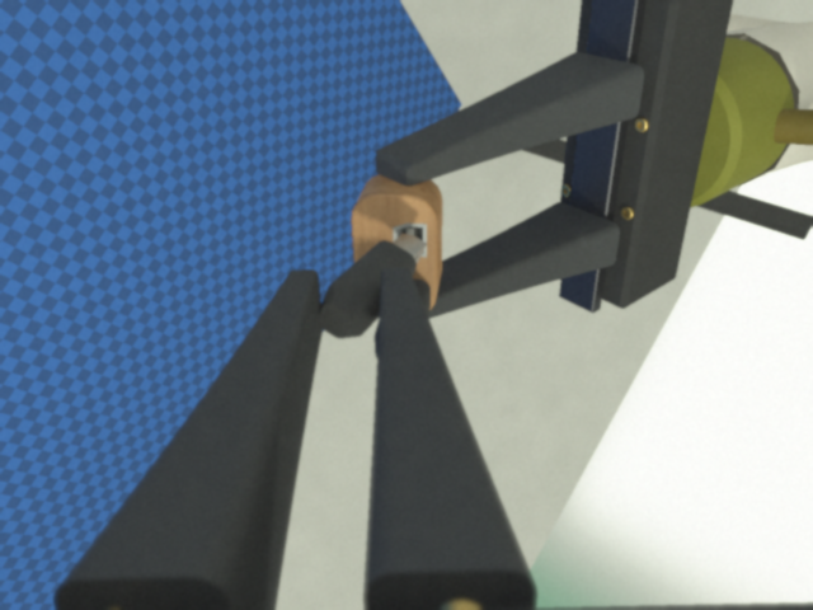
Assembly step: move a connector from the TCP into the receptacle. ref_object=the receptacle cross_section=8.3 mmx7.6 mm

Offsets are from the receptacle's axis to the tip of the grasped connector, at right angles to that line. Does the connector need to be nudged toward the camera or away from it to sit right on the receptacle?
Away from it
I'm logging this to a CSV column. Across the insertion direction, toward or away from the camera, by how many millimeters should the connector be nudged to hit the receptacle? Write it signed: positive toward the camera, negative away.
-2.1
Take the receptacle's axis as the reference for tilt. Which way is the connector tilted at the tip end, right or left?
Right
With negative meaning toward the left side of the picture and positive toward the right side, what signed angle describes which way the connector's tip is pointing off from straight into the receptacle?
+15°
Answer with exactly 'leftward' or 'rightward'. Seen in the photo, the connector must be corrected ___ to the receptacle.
leftward
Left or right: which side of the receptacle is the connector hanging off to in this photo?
right
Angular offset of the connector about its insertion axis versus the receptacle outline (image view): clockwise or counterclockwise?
clockwise
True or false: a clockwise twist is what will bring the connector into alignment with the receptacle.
False
